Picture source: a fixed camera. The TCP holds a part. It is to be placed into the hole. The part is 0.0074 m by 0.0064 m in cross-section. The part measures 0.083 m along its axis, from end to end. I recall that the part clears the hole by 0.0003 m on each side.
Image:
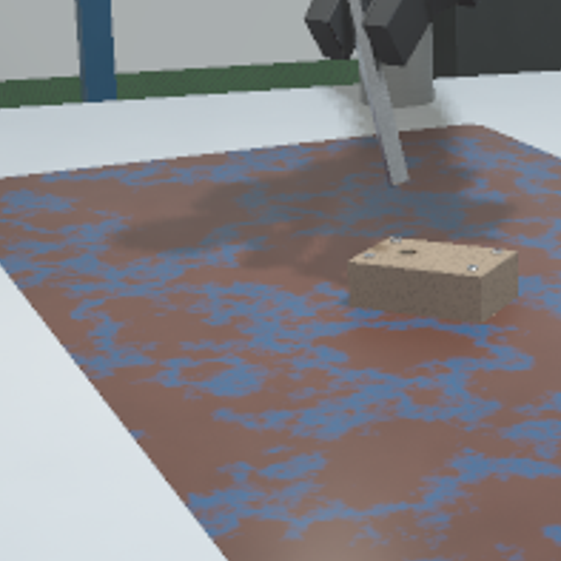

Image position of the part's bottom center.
[399, 184]

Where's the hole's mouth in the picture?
[407, 251]

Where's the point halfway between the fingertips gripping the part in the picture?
[354, 42]

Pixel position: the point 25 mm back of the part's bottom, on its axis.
[382, 113]

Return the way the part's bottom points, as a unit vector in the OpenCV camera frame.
[0.23, 0.97, -0.02]

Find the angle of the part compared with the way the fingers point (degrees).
45

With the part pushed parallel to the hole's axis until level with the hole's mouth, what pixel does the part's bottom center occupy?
[401, 254]

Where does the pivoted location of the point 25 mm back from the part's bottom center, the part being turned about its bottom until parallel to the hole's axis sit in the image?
[397, 113]

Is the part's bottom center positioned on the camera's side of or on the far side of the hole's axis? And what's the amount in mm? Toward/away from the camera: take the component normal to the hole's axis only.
Hard to tell from this view: somewhere between 12.0 mm to the camera's side and 3.0 mm to the far side. A closer look or another angle would help.

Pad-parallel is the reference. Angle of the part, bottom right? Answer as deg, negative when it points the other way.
20

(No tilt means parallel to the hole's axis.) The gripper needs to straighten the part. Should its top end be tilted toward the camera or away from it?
toward

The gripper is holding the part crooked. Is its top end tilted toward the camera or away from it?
away

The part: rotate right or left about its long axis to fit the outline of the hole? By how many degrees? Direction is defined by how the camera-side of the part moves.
Hard to tell from this view: somewhere between 22° left and 39° right. A closer look or another angle would help.

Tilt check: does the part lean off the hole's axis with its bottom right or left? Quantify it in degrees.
12° right

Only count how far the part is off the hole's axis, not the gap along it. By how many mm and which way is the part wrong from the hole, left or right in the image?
2.2 mm left

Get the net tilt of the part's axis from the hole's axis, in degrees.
20
